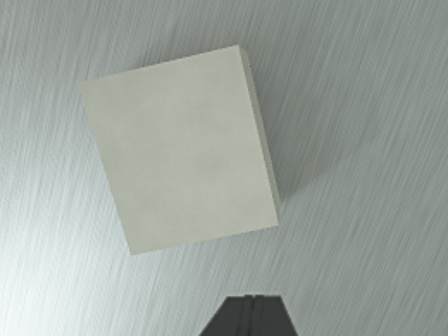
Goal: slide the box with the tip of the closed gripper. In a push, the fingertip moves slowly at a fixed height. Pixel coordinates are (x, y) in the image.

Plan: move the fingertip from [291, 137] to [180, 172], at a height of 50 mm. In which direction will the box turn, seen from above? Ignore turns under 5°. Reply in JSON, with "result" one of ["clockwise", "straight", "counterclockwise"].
{"result": "clockwise"}
